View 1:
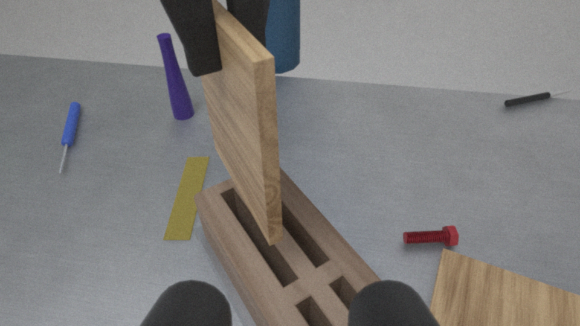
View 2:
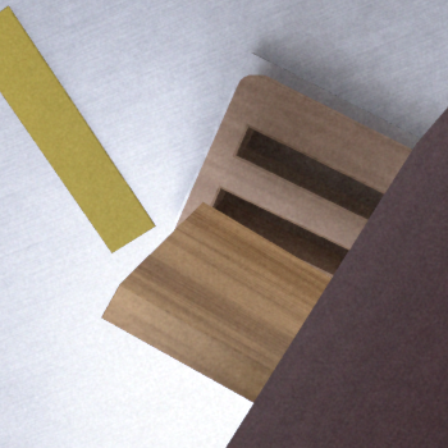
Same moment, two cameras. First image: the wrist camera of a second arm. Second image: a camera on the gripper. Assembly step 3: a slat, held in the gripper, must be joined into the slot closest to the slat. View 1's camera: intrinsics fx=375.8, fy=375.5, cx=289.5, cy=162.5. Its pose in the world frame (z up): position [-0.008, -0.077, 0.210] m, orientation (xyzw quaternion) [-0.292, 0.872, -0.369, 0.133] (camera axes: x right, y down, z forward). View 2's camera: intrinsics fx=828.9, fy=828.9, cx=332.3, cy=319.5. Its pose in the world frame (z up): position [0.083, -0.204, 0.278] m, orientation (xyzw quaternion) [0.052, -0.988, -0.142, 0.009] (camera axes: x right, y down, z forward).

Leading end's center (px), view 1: x=245, y=189
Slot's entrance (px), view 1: x=255, y=230
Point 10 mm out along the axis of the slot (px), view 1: x=253, y=219
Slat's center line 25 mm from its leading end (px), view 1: x=239, y=149
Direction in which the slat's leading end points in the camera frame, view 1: [0.02, 0.72, 0.69]
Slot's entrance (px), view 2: x=326, y=256
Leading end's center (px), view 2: x=316, y=282
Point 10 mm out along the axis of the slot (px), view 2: x=326, y=263
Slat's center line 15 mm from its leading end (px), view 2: x=315, y=298
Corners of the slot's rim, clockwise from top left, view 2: x=220, y=188, x=442, y=295, x=428, y=320, x=208, y=215
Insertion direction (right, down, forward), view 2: [0.00, -0.28, 0.96]
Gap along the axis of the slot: 30.5 mm
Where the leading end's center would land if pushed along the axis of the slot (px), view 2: x=318, y=256
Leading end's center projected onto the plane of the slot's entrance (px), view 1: x=251, y=229

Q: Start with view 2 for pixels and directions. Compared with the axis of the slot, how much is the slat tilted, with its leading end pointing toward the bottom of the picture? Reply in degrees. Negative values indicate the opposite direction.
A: 0

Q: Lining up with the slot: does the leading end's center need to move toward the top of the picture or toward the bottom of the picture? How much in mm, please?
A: Up, 0.2 mm

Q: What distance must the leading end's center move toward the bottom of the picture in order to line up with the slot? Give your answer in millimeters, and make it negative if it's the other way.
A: -0.2

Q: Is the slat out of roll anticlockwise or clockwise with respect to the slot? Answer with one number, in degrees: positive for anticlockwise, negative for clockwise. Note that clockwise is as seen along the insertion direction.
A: -5

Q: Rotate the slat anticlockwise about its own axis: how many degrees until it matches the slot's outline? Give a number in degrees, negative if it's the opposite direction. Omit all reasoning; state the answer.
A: 5

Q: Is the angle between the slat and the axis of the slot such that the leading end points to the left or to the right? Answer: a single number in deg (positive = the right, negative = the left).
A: 0

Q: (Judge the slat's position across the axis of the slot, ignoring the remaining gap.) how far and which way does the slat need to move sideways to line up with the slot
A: 2.5 mm right

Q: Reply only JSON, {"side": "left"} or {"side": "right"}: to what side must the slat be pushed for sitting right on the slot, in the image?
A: {"side": "right"}
